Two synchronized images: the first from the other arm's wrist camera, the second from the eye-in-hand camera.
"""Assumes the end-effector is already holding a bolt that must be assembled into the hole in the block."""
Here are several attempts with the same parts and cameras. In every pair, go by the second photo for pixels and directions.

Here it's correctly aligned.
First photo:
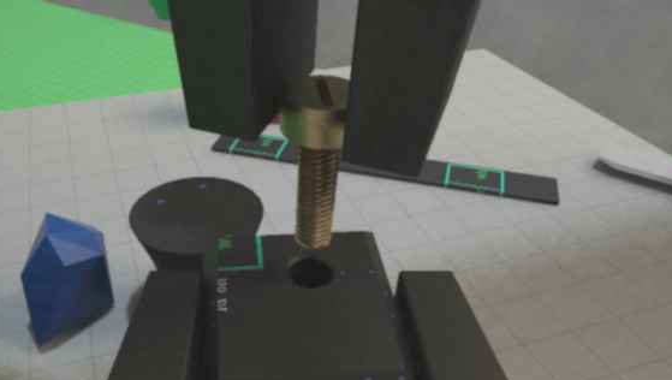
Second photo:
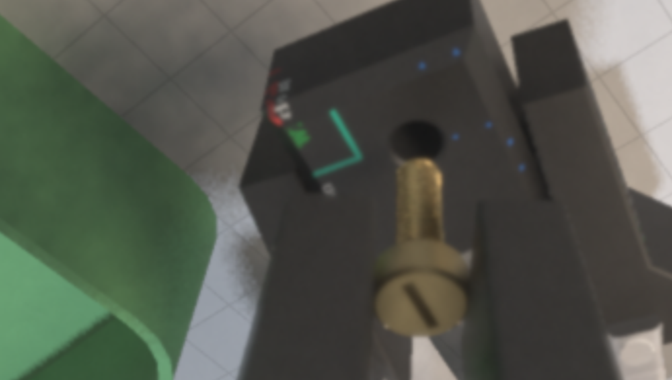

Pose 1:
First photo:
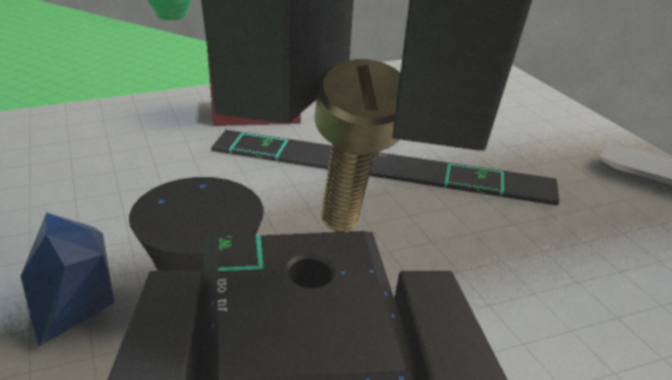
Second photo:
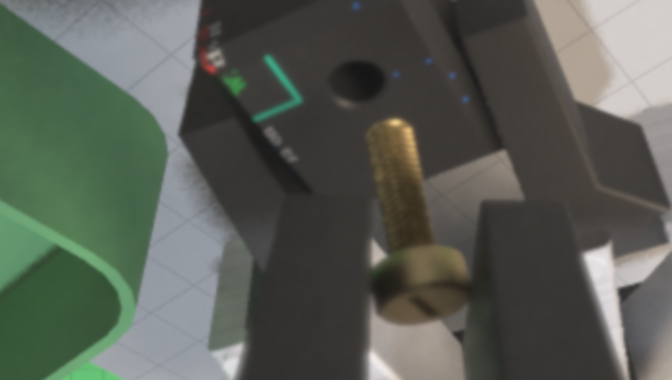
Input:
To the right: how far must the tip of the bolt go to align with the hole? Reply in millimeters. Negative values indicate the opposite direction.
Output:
-3.0
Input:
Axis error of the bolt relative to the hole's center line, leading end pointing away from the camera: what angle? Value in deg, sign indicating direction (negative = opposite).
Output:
-13
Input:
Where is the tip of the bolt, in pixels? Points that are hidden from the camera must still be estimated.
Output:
[388, 132]

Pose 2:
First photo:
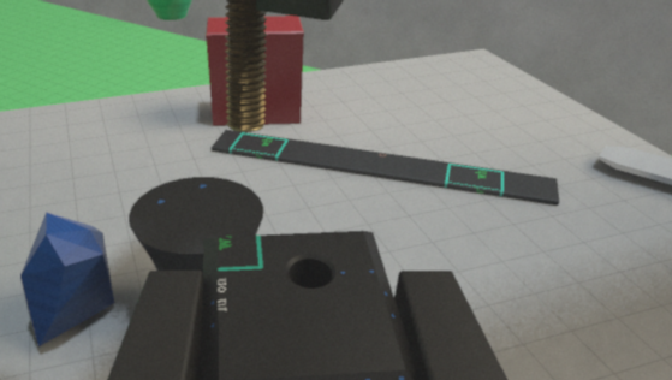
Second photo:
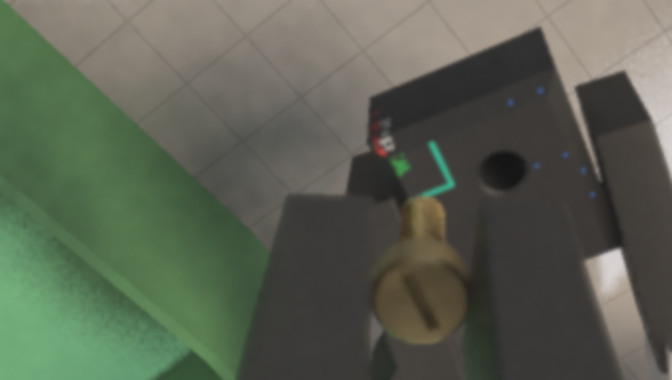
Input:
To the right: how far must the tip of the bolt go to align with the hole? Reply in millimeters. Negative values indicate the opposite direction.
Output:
+10.5
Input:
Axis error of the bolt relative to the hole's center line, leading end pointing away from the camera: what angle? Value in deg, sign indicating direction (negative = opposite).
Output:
+10
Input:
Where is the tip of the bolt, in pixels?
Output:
[422, 214]

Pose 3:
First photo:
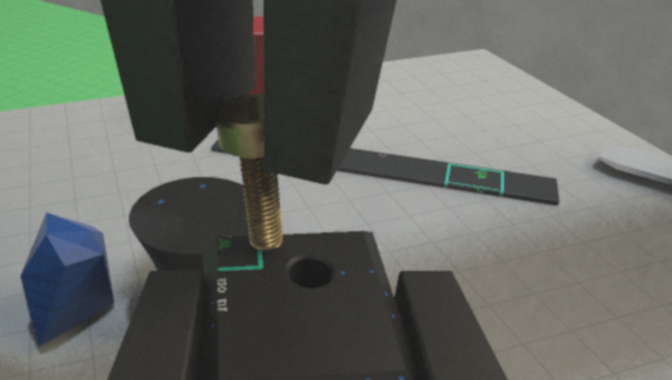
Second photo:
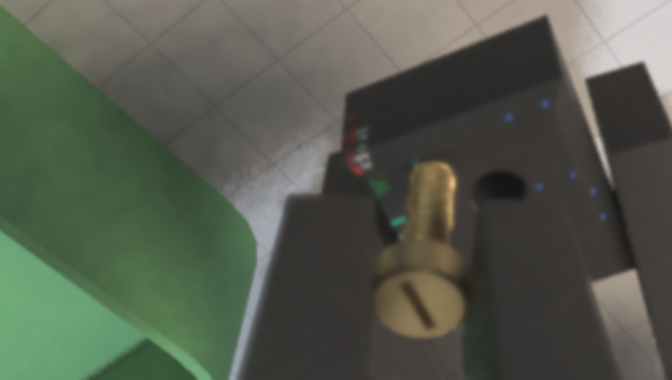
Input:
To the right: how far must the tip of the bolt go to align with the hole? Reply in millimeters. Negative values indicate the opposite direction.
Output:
+7.3
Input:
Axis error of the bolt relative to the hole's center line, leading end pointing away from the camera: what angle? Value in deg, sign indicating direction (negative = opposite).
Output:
+2
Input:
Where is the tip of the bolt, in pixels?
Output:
[432, 178]

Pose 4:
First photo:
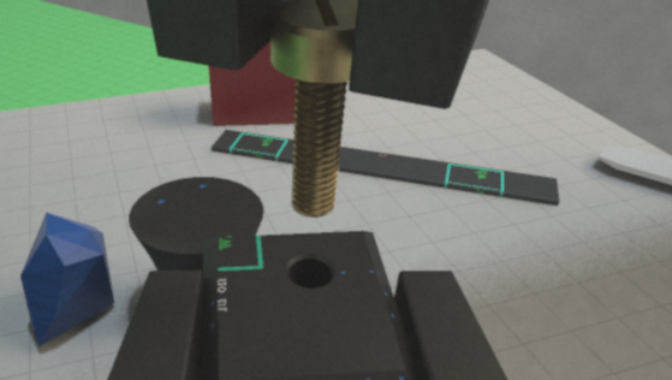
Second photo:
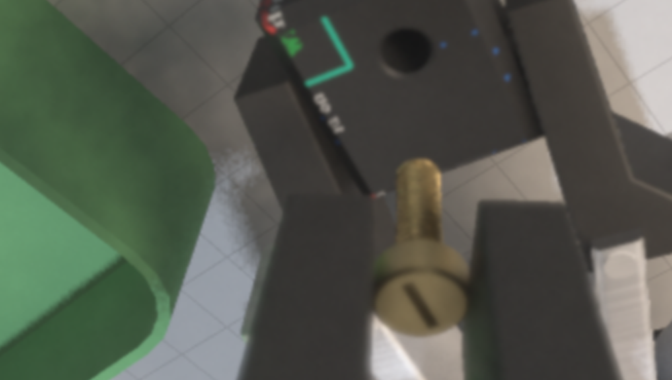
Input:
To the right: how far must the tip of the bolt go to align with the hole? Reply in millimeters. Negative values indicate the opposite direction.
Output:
-1.2
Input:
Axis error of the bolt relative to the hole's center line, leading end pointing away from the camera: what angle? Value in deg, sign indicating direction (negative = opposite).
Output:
0
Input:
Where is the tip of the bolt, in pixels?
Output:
[418, 175]

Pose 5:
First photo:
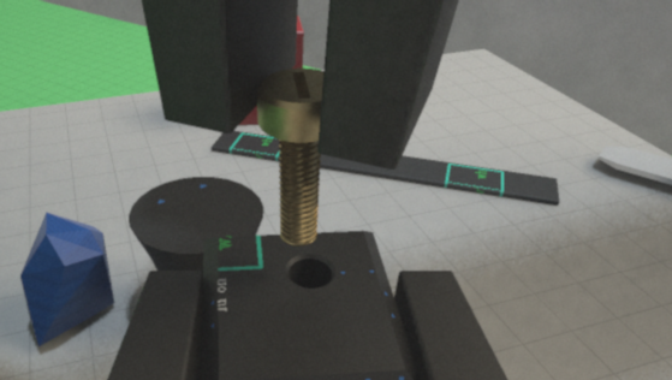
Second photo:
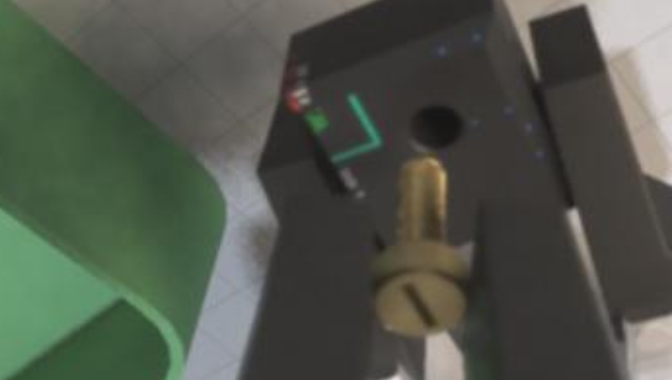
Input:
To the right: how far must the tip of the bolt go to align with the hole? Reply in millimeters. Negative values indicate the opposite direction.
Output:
+1.8
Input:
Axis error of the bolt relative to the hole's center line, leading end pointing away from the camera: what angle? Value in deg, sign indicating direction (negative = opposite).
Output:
0
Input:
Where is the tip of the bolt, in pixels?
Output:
[422, 174]
